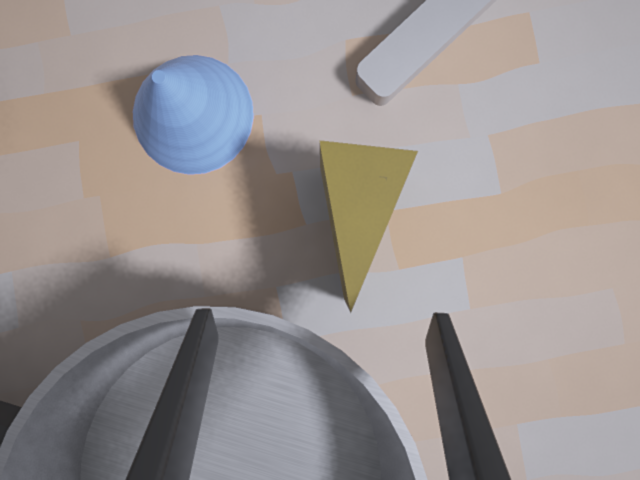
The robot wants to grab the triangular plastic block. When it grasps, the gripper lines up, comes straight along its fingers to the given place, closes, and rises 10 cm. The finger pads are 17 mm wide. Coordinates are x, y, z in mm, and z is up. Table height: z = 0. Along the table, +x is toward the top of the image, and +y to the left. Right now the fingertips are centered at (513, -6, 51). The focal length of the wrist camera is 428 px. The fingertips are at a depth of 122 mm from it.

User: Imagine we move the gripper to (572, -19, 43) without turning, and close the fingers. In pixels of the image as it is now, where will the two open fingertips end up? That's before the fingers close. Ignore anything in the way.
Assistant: (265, 128) and (462, 131)

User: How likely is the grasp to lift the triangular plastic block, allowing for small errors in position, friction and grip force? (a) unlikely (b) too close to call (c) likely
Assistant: b

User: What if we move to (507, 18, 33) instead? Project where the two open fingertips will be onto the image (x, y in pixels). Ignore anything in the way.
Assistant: (157, 332) and (342, 336)

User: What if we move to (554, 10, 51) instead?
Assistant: (163, 181) and (374, 184)
